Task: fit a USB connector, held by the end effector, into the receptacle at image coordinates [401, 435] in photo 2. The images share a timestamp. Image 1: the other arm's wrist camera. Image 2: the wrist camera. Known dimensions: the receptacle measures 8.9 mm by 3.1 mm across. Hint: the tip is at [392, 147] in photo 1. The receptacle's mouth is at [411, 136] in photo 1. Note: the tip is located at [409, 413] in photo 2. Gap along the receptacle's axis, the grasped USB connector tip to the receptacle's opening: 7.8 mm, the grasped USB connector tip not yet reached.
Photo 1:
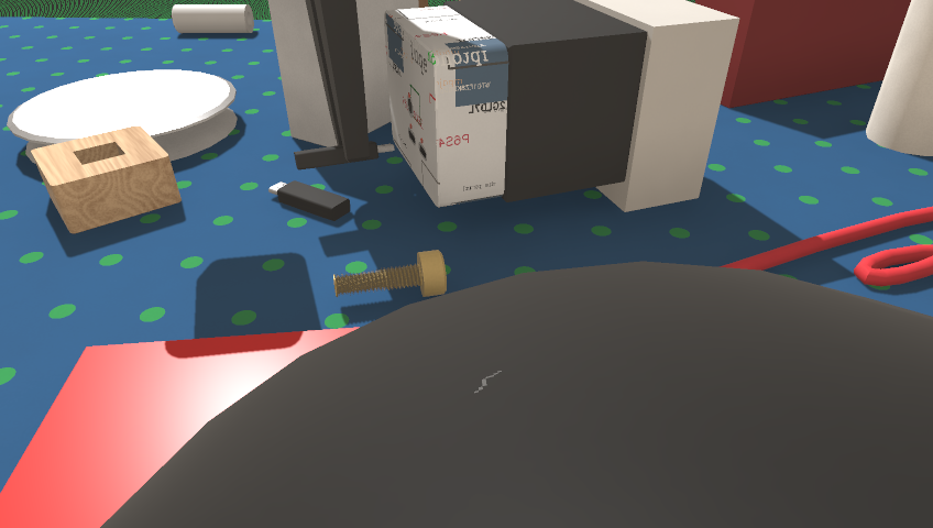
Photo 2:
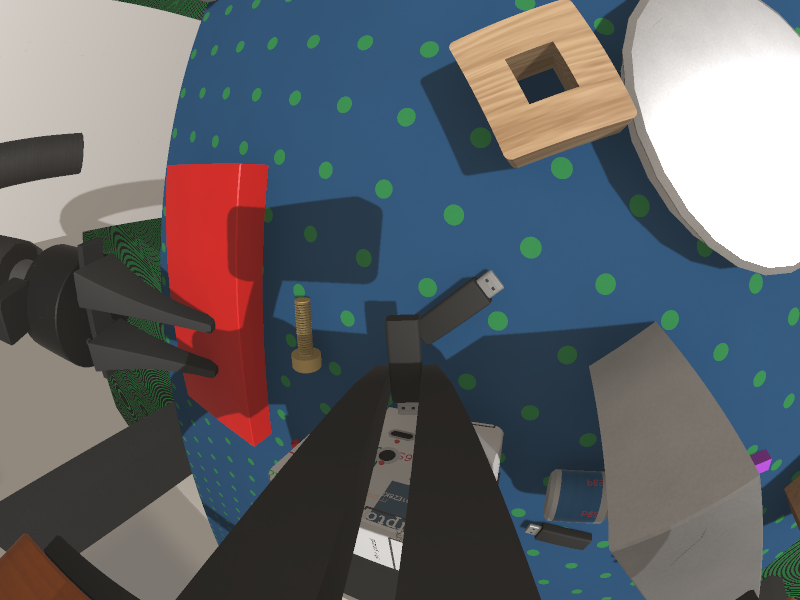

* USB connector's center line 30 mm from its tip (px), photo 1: [317, 157]
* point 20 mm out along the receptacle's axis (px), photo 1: [362, 143]
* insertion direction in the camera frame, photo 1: [0.94, -0.19, 0.28]
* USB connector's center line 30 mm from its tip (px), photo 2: [404, 340]
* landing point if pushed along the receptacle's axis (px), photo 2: [410, 429]
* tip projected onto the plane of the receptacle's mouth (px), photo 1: [411, 144]

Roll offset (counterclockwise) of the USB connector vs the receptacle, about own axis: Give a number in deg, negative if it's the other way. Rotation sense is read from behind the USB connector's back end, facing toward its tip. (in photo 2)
19

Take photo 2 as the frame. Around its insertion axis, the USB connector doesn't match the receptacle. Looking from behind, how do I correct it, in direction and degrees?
Clockwise by 19°

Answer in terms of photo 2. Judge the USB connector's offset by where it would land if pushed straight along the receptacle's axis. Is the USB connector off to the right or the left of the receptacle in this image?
The right

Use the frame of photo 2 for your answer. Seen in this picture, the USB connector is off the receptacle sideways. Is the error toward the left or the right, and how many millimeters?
Toward the right, 3.3 mm

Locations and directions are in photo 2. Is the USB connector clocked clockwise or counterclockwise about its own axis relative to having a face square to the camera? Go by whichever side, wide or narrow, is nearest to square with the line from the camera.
clockwise

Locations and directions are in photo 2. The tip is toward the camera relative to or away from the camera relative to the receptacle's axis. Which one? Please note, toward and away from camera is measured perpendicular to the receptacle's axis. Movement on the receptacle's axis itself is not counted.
away

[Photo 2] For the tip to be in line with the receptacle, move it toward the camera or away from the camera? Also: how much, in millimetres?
toward, 2.9 mm
